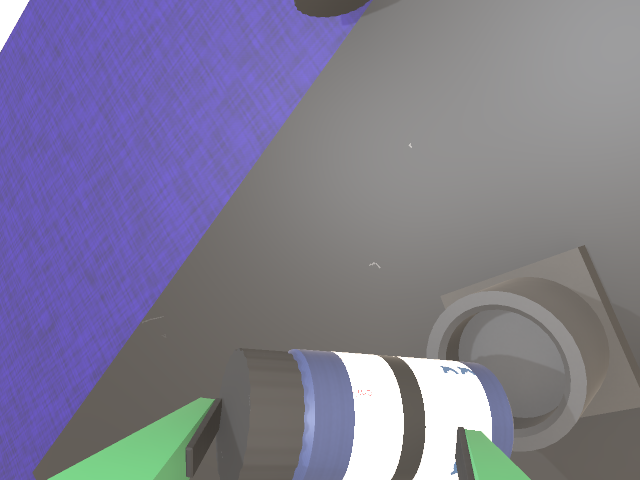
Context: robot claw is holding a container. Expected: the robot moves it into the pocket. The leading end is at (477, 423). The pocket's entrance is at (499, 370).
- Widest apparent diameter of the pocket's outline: 130 px
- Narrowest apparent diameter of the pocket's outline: 109 px
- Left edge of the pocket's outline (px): (443, 359)
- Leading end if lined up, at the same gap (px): (483, 382)
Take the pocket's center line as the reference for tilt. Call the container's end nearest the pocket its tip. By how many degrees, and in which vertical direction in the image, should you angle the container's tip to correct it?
10° up
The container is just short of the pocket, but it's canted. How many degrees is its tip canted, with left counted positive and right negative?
-32°
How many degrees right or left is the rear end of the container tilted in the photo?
32° left.
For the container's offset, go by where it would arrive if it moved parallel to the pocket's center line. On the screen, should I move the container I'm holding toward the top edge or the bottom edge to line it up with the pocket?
top
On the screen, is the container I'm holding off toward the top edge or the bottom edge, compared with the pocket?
bottom
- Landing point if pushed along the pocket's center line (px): (493, 409)
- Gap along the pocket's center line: 13 mm
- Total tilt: 34°
